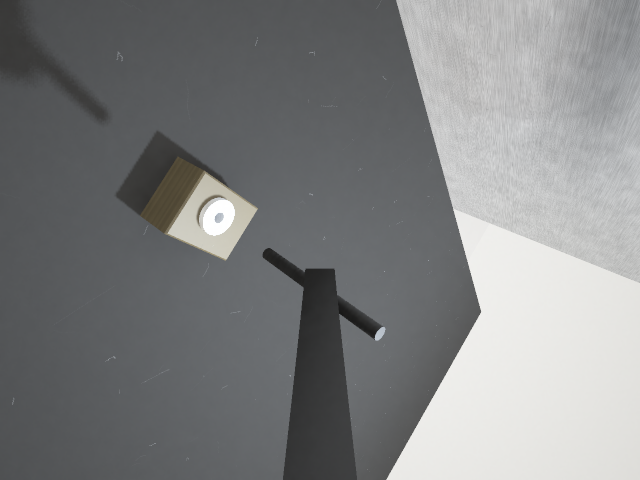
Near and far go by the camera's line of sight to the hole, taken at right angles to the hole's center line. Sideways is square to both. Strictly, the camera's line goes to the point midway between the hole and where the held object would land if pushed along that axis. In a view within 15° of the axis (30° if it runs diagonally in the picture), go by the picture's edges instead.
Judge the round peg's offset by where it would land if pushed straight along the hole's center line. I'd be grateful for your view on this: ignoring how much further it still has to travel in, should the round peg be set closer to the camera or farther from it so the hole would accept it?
farther
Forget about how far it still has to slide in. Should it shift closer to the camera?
No
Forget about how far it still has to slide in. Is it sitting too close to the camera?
Yes
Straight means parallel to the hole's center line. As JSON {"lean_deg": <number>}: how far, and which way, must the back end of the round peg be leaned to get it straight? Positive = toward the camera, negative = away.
{"lean_deg": -8}
